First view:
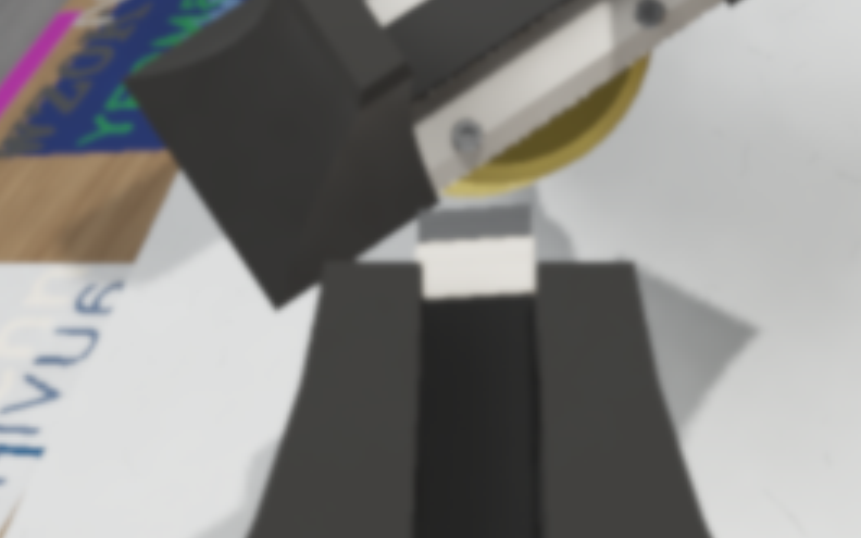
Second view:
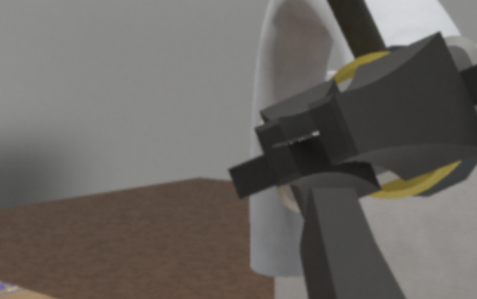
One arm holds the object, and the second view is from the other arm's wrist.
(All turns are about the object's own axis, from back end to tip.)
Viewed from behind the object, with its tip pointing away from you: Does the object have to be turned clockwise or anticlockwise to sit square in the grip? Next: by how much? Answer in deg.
5 degrees clockwise

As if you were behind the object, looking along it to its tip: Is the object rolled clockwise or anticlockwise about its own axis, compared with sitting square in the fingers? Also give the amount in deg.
5 degrees anticlockwise
